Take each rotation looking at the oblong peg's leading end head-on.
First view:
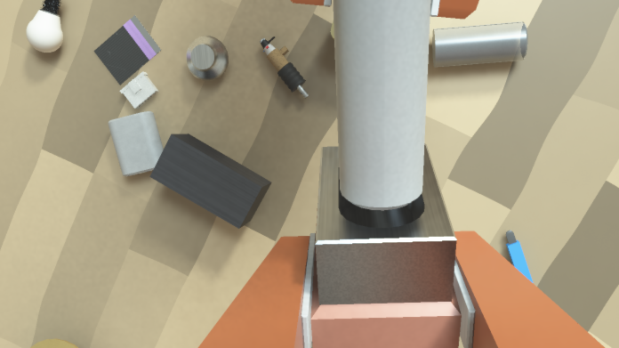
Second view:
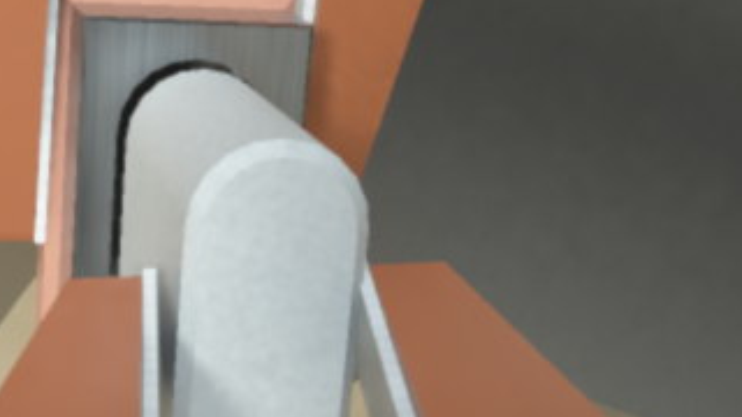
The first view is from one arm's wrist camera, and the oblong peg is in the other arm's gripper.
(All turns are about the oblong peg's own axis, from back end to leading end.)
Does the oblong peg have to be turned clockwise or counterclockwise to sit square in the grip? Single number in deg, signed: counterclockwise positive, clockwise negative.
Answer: -6
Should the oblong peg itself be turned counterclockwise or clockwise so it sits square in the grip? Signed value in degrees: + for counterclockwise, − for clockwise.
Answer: -6
